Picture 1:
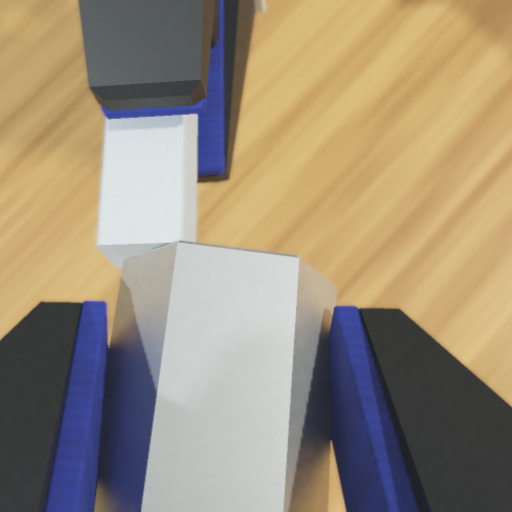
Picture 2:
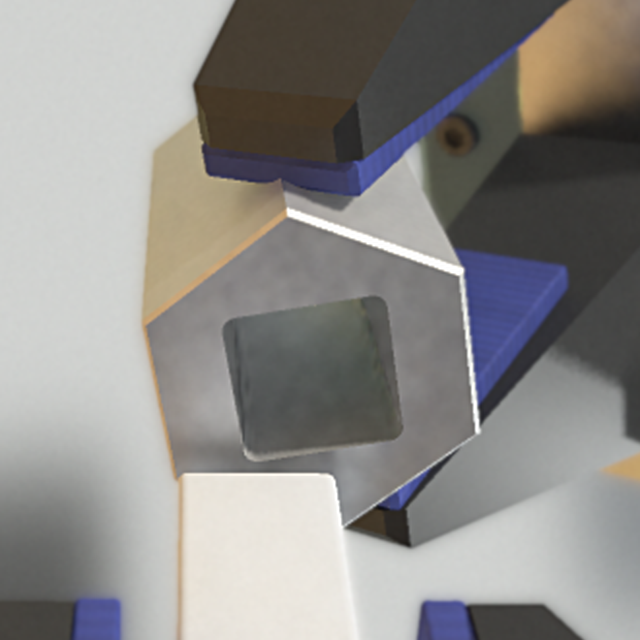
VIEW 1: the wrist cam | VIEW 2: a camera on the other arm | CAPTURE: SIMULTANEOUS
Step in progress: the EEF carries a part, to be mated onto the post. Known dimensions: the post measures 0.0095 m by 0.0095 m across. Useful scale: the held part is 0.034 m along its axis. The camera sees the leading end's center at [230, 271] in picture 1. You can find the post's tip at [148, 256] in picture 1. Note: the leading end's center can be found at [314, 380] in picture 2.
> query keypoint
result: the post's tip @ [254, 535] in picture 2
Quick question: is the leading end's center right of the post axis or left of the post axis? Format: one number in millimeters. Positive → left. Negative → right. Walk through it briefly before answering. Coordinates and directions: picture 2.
Leading end at [314, 380], post at [254, 535]
Gap along the axis ≈ 2.9 mm
Pushed straight on, it lands at [318, 408]
Its miss has a component of 76.5 px right
Scale that way ≈ 16.68 px/mm
Offset = 76.5 / 16.68 = 4.6 mm
Answer: -4.6
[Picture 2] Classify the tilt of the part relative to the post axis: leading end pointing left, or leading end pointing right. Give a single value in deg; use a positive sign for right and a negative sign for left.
1
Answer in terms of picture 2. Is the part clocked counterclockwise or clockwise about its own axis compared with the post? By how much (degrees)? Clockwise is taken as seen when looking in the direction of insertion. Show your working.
Across its leading end, its midline runs from [157, 405] to [472, 355]
Matched to the post, that would run from [154, 379] to [472, 382]
So it's rolled about 11° clockwise
Answer: clockwise, 11°
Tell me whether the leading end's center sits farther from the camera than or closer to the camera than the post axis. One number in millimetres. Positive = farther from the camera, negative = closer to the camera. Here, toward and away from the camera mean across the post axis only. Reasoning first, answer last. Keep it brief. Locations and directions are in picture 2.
Picture 2: leading end at [314, 380], post at [254, 535]
Picture 1: leading end at [230, 271], post at [148, 256]
Let g be the gap along the axis, d the offset away from picture 2's camera, and s the offset to the right in picture 2
s ≈ 4.6 mm
In picture 2 it looks 8.9 mm out along the axis: 0.65 g - 0.76 d + 0.03 s = 8.9
In picture 1 it looks 1.3 mm out along the axis: 0.96 g + 0.03 d - 0.27 s = 1.3
Solving: g = 2.9 mm, d = -9.0 mm
Answer: -9.0
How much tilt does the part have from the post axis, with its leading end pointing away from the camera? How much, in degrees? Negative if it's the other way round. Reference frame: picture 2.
-6
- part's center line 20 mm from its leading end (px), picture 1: [208, 485]
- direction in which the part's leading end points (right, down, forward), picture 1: [0.12, -0.91, 0.40]
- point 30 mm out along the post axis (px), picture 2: [238, 292]
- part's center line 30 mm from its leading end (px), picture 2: [280, 210]
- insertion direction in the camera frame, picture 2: [0.02, 0.48, -0.87]
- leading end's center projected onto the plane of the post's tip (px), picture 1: [229, 244]
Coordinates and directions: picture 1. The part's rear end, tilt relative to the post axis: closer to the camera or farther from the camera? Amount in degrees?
farther, 1°
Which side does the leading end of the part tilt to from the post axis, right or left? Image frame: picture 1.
right
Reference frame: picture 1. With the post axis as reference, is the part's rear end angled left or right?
left
